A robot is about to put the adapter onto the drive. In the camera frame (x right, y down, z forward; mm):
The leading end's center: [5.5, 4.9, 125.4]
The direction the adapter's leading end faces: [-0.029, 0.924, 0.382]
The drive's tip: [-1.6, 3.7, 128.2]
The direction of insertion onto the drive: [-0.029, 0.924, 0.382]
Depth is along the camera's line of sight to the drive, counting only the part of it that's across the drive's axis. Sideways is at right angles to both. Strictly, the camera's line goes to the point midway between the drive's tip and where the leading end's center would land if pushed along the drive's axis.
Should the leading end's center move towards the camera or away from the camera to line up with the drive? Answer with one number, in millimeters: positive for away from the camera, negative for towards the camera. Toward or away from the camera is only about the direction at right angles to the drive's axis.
2.9
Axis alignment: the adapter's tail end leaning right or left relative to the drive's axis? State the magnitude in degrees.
0 deg
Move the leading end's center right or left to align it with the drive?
left
